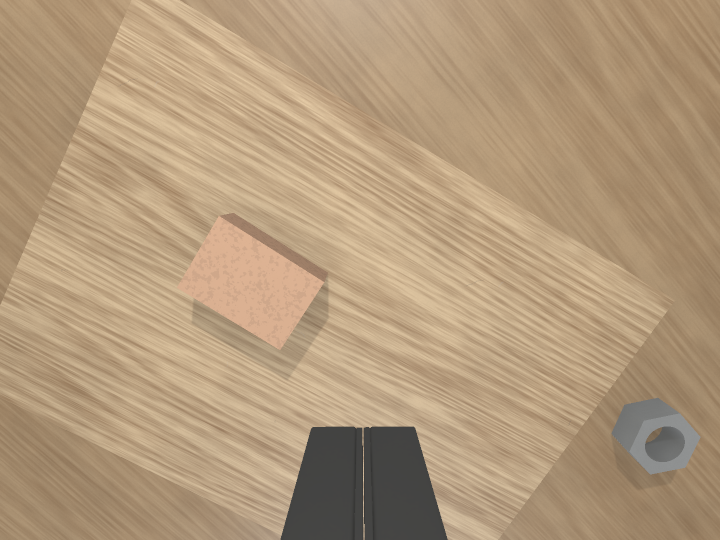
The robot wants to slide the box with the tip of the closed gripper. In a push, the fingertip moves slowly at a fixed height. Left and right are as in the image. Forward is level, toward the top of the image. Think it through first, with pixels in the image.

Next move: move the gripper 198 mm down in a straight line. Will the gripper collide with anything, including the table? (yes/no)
Path of the gripper's tip: (363, 478) to (362, 277)
Height above the table: 187 mm to -12 mm
After 188 mm, a finger hits the table at (363, 263).
Answer: yes
